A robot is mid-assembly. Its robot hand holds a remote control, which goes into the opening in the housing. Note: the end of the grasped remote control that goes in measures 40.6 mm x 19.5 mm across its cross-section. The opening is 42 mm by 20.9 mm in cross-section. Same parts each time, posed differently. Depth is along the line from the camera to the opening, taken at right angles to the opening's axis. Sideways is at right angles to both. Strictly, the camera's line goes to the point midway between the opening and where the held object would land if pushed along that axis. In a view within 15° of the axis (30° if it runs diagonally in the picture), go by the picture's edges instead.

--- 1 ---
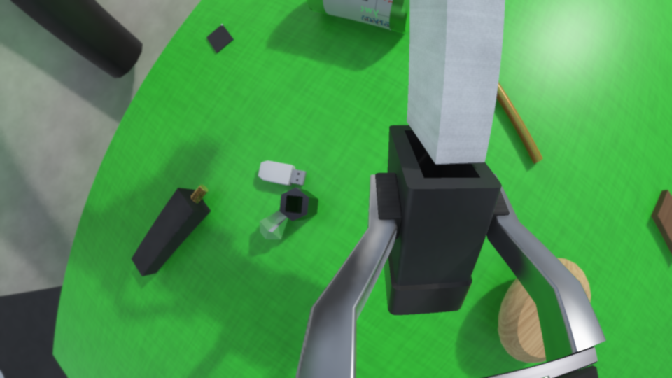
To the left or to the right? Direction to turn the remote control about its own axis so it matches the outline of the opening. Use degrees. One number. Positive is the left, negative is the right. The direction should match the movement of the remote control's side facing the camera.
4
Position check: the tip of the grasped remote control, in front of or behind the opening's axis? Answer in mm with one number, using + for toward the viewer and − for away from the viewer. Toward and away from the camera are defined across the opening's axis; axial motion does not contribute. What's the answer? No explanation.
-5
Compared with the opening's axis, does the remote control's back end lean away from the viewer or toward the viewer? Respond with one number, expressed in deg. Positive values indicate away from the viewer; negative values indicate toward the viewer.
0
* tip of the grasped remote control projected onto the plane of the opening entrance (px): (440, 146)
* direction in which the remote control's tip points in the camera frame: [0.05, 0.83, 0.55]
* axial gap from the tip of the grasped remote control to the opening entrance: 2 mm

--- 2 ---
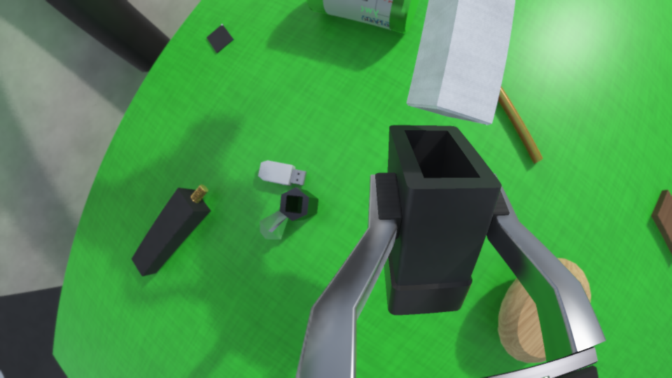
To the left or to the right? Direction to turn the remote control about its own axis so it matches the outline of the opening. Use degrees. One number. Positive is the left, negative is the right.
0
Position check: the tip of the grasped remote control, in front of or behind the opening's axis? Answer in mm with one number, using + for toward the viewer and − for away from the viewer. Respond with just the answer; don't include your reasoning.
3
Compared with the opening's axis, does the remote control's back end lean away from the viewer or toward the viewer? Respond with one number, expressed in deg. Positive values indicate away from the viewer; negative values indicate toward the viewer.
20
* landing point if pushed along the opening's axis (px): (438, 153)
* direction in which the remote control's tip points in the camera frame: [-0.21, 0.93, 0.29]
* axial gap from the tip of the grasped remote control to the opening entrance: 16 mm

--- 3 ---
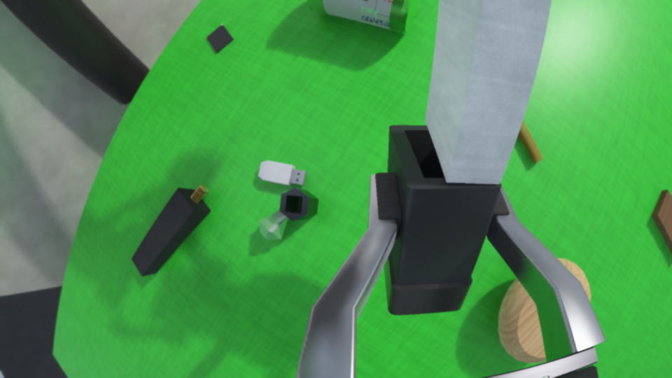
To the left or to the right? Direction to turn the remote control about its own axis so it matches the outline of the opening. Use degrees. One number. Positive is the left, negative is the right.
-2
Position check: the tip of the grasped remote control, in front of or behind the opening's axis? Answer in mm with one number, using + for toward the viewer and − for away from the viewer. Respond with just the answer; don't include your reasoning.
4
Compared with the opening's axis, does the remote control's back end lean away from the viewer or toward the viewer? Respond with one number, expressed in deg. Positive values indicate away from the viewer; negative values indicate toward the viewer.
-7
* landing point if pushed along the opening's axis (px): (457, 157)
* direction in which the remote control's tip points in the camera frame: [0.02, 0.75, 0.66]
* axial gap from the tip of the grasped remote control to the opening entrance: 3 mm

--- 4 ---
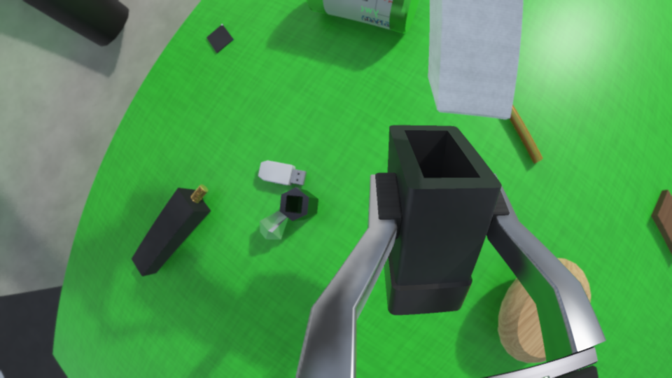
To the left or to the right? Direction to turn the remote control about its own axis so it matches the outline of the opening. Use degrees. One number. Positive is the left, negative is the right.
-11
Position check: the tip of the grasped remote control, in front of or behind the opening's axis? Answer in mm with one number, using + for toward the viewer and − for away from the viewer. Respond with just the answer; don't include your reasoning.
15
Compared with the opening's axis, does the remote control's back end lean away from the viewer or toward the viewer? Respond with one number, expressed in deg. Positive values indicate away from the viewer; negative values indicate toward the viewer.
0
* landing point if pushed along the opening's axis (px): (451, 171)
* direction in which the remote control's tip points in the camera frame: [0.05, 0.83, 0.55]
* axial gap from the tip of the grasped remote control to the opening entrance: 27 mm

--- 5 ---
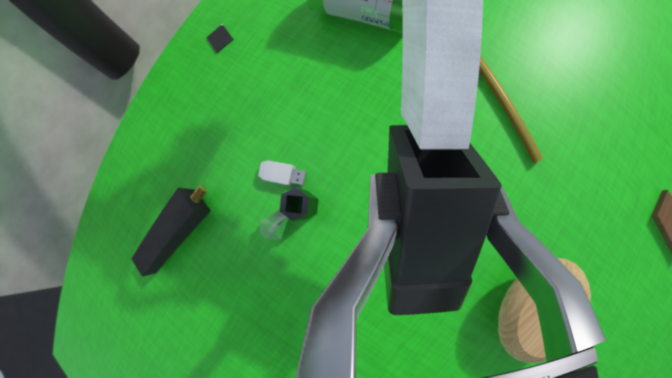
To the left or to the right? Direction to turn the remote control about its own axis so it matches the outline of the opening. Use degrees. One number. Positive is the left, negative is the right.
1
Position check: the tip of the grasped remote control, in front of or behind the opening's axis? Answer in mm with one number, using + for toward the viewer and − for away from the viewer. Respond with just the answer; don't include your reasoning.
-13
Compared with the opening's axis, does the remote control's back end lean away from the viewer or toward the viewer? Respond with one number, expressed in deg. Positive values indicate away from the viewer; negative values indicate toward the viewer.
0
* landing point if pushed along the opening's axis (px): (430, 137)
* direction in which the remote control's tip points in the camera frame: [0.05, 0.84, 0.54]
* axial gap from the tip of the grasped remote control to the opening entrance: 3 mm

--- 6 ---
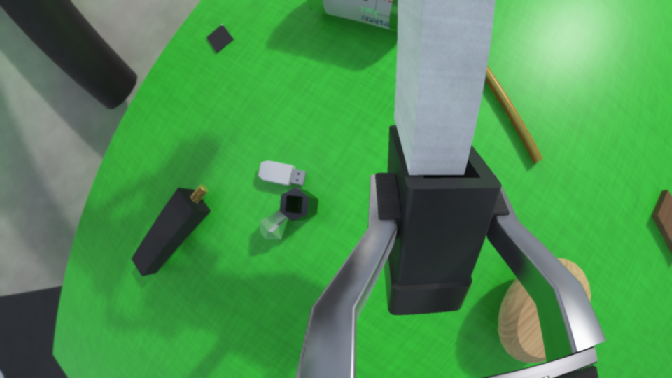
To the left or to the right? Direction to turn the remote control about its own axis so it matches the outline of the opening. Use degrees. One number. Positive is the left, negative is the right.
0
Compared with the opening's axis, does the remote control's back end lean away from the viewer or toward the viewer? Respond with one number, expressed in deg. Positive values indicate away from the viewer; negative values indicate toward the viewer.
-7
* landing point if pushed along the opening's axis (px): (424, 150)
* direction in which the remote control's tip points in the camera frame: [0.05, 0.76, 0.65]
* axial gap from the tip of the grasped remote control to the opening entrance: 3 mm
